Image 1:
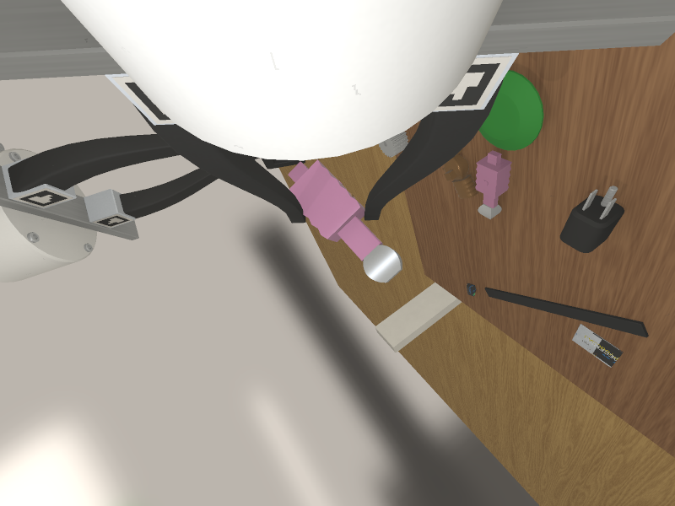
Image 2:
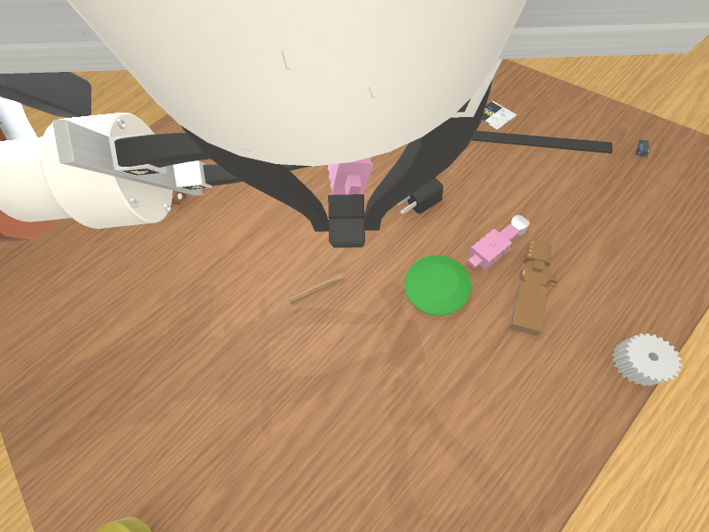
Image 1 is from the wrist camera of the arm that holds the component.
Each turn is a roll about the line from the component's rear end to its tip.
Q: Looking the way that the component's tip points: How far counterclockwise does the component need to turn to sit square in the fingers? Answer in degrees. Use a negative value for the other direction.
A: -18

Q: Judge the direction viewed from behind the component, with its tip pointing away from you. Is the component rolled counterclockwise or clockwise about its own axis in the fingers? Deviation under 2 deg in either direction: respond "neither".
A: counterclockwise

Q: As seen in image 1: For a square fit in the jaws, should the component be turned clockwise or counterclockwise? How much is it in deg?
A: 18 deg clockwise

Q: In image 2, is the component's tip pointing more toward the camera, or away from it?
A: toward

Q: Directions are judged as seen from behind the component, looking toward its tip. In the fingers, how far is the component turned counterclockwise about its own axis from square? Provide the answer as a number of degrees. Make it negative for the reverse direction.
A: 18
